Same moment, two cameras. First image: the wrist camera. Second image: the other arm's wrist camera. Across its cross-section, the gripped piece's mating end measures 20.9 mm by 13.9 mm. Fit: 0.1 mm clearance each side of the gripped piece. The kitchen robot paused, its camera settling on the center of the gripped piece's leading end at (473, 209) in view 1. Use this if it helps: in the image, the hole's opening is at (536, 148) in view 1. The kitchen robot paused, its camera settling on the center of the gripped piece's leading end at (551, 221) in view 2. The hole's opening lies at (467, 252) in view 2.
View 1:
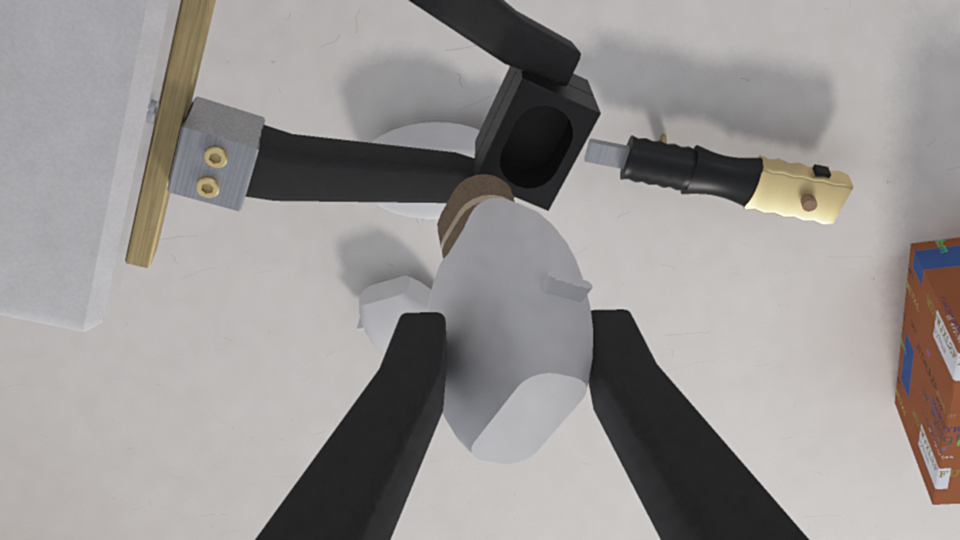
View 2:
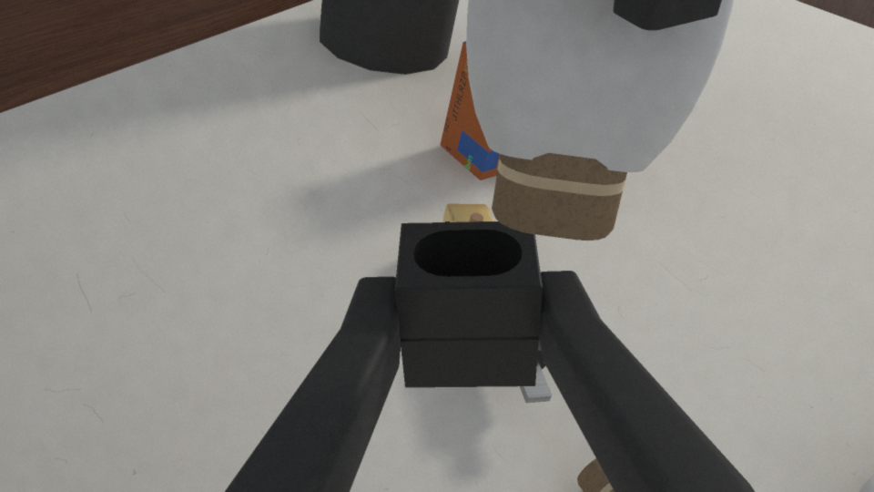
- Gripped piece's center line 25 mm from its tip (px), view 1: (493, 286)
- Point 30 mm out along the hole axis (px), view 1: (544, 200)
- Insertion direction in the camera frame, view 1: [0.00, -0.49, 0.87]
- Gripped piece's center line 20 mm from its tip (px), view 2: (574, 106)
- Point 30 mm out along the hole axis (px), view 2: (465, 115)
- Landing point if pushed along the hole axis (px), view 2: (546, 283)
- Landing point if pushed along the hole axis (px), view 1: (474, 184)

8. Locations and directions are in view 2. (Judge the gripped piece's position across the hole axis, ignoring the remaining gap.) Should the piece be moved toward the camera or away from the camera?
away from the camera

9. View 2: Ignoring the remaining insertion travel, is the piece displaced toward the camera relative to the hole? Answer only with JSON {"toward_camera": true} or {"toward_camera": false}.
{"toward_camera": true}

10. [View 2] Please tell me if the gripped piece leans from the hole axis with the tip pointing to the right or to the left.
Left

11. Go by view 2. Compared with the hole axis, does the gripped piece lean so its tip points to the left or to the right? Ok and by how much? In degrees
8° left

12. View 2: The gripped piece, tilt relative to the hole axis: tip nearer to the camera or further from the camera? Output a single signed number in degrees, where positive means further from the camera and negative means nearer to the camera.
-16

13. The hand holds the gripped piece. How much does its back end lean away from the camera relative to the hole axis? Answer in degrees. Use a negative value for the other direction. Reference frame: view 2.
16

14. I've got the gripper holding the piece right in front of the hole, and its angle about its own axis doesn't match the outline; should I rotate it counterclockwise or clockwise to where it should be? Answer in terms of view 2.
Rotate it 2° counterclockwise.

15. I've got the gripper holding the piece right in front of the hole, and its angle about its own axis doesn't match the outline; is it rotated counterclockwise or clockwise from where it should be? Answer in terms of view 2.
It's rotated 2° clockwise from where it should be.

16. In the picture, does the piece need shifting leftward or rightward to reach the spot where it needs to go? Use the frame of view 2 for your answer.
It needs shifting leftward.

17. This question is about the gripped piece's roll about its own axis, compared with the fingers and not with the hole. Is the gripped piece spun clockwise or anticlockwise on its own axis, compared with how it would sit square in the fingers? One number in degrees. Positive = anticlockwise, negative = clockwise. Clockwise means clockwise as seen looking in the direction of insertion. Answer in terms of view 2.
-29
